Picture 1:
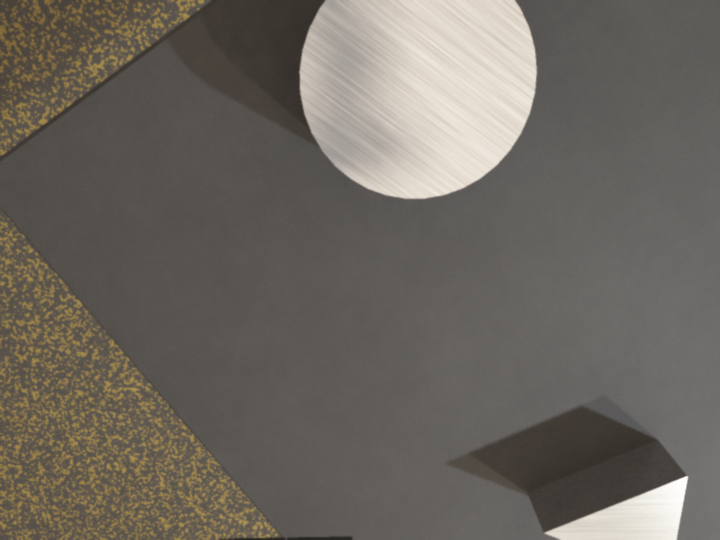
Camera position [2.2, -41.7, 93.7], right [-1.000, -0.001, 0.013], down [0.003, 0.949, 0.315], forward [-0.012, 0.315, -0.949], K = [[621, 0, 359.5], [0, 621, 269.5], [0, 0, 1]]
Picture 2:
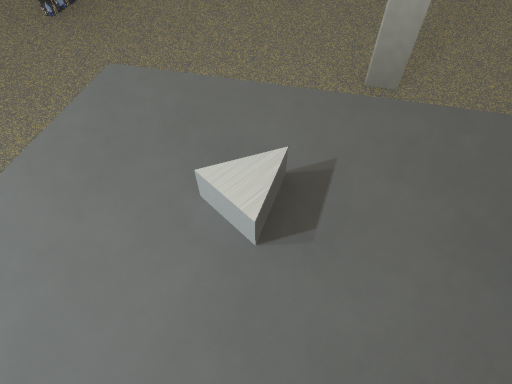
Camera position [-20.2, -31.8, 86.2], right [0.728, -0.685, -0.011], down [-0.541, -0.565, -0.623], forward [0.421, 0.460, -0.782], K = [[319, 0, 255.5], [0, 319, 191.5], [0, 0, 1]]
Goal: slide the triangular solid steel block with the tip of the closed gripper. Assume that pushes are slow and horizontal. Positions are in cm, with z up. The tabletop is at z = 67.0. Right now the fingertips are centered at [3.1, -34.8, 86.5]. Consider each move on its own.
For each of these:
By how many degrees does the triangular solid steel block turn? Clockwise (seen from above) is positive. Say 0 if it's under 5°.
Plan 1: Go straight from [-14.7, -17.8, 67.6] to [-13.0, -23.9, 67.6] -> -11
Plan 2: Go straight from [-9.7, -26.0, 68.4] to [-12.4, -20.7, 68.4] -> 40
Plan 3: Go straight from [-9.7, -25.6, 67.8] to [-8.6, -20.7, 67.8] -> -30
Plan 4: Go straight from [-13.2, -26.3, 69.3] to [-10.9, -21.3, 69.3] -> 26
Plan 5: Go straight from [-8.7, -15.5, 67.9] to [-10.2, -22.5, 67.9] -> 35
